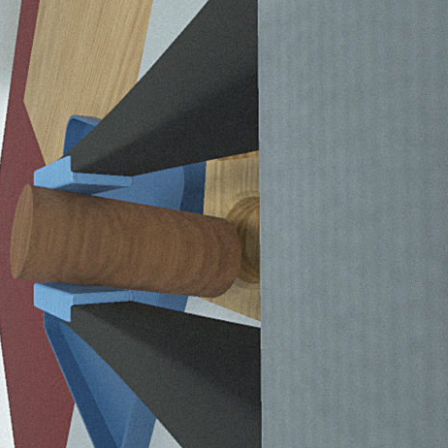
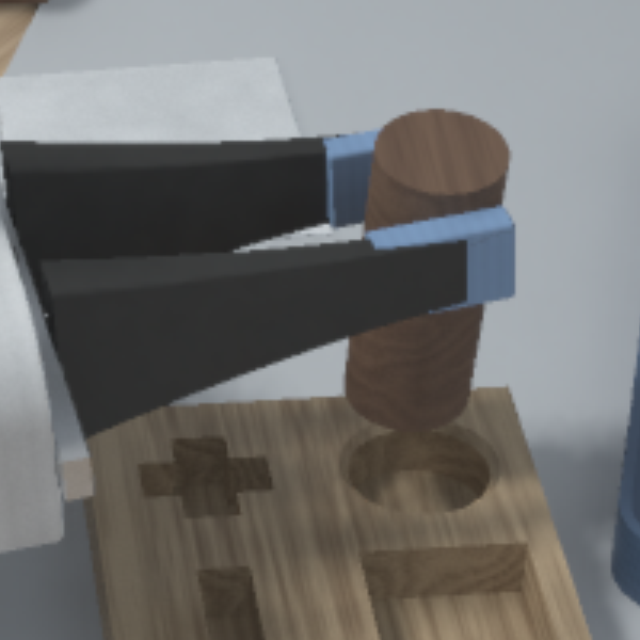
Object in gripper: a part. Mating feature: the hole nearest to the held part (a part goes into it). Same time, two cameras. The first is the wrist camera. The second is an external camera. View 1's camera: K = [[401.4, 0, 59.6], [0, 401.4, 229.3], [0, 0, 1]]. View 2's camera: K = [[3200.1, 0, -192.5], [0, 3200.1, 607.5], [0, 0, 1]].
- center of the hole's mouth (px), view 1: (246, 240)
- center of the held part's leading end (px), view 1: (211, 257)
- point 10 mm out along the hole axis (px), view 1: (222, 240)
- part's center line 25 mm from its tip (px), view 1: (143, 247)
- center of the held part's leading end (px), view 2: (406, 388)
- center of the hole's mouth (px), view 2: (419, 464)
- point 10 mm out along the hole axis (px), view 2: (422, 427)
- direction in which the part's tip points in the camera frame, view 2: [0.03, 0.68, 0.73]
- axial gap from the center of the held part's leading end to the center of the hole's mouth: 1.64 cm
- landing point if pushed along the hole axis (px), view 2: (401, 450)
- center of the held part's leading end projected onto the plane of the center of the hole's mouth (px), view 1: (252, 256)
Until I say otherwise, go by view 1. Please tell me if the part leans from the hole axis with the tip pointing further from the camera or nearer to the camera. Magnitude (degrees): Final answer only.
0 degrees
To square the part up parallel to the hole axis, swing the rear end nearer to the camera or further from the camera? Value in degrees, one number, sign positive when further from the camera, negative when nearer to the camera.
0
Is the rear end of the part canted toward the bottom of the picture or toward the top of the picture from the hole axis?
up
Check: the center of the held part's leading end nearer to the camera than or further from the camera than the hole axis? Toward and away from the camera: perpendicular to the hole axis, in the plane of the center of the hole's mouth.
nearer
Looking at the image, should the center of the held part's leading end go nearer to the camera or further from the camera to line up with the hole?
further
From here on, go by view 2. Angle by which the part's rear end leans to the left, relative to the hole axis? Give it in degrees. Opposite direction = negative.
-3
